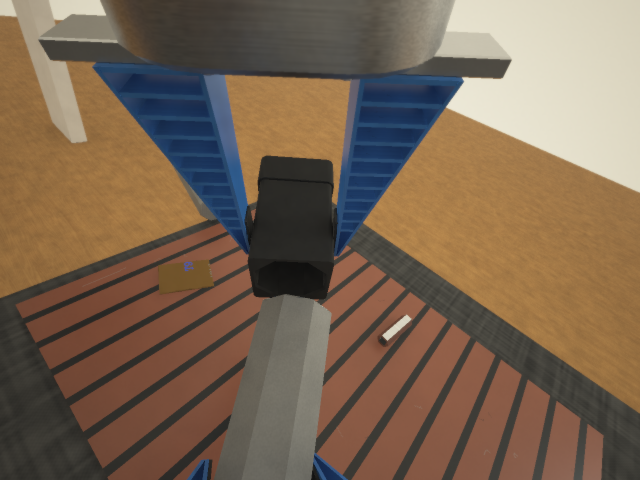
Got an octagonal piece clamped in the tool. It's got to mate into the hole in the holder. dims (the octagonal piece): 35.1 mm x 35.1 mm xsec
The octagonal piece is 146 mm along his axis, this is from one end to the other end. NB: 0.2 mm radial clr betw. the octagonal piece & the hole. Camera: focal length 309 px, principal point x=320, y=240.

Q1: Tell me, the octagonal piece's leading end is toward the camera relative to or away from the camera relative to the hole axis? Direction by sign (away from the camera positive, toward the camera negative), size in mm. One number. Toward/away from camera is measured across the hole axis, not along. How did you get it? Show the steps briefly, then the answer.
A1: Leading end at x=296, y=310, hole at x=290, y=281
Gap along the axis ≈ 11.7 mm
Pushed straight in, it lands at x=297, y=289
Its miss has a component of 8.5 px away from the camera
Scale that way ≈ 0.89 px/mm
Offset = 8.5 / 0.89 = 9.6 mm
Answer: 9.6
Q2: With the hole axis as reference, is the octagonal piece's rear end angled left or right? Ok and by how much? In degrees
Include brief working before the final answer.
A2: Leading end at x=296, y=310
50 mm back along its center line: x=275, y=419
If it were straight, that would be at x=291, y=420
The difference has a component of 16.7 px left
At about 2.36 px/mm, that's 16.7 / 2.36 = 7.1 mm
Its rear end leans asin(7.1 / 50) = 8° that way, so its leading end points right
Answer: left, 8°
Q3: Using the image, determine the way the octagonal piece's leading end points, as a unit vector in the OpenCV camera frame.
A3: [0.14, -0.79, 0.60]
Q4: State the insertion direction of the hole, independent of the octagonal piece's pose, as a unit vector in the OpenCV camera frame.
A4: [0.00, -0.81, 0.59]
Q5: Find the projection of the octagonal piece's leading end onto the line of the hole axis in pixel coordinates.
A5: x=289, y=302
